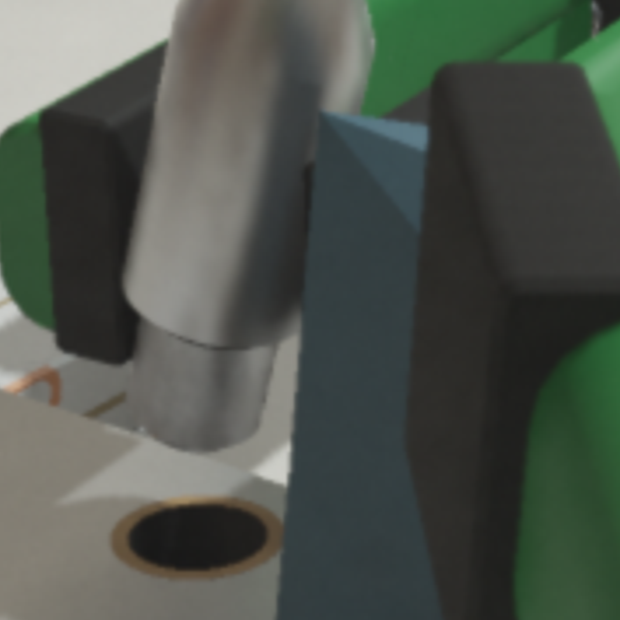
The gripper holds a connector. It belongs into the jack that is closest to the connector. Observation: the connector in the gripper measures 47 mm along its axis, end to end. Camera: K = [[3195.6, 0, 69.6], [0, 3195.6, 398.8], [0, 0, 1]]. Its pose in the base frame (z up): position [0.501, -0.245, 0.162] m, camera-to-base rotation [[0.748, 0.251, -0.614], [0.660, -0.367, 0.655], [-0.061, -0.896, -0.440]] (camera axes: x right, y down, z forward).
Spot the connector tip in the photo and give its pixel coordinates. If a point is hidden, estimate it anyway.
[189, 424]
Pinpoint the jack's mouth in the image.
[197, 536]
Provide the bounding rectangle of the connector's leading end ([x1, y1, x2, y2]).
[142, 396, 236, 453]
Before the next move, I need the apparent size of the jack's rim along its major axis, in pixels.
142 px
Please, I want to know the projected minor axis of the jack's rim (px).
68 px
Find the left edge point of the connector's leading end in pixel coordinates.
[142, 418]
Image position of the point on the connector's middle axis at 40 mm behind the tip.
[275, 26]
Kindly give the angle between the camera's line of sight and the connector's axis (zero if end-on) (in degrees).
55°
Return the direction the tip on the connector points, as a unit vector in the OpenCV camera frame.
[-0.15, 0.81, 0.57]
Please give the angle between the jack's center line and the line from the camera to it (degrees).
61°
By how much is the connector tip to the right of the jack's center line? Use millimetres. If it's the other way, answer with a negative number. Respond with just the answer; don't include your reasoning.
-0.2
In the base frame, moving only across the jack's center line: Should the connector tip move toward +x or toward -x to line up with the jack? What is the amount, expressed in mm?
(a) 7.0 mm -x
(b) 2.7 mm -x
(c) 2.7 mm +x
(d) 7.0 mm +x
c
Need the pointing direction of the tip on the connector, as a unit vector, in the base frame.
[-0.26, -0.02, -0.97]
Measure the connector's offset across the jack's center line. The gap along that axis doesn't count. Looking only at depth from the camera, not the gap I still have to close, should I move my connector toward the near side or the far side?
Toward the near side.
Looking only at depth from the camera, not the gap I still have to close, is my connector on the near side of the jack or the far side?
It's on the far side.
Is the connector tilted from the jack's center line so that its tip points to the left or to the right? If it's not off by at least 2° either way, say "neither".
left
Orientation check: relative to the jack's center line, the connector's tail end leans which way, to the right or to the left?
right
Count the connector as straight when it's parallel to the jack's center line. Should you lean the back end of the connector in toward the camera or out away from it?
away
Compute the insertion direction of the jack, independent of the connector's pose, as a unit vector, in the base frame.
[0.00, 0.00, -1.00]
